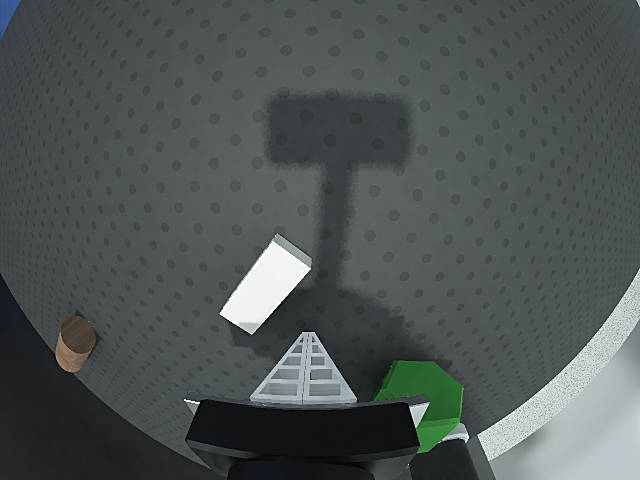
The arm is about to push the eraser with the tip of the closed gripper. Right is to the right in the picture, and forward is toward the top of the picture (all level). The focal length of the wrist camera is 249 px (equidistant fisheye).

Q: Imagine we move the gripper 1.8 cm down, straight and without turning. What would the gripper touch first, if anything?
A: The table

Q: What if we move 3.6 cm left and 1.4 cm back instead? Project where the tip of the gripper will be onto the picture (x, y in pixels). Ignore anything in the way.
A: (256, 350)

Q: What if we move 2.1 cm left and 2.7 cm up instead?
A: (269, 368)
